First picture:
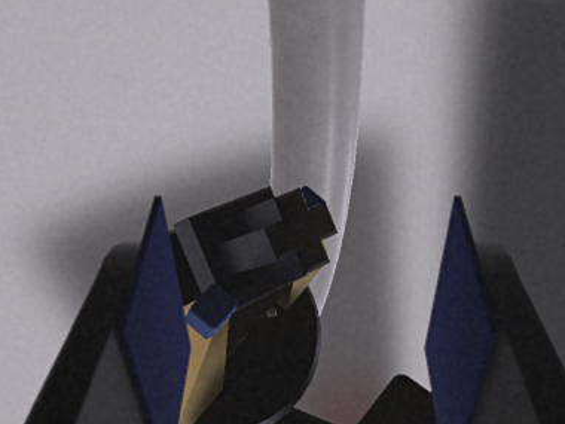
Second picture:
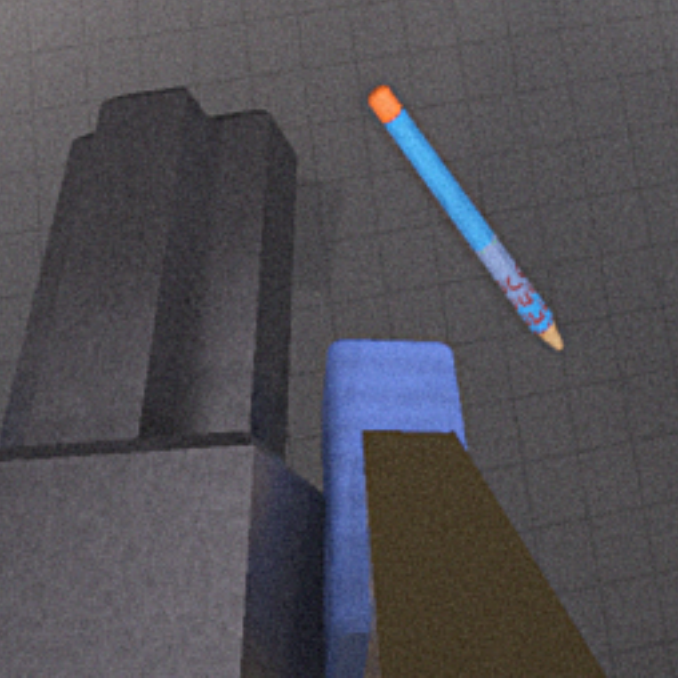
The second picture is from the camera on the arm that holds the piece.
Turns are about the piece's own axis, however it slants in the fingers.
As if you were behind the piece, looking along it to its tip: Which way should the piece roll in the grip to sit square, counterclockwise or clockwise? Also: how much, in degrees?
20 degrees clockwise
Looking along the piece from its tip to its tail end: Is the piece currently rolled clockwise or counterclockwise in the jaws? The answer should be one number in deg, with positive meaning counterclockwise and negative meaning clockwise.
-20
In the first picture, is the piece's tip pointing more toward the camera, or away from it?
Toward
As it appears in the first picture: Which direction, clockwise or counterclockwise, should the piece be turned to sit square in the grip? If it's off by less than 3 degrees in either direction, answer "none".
Counterclockwise
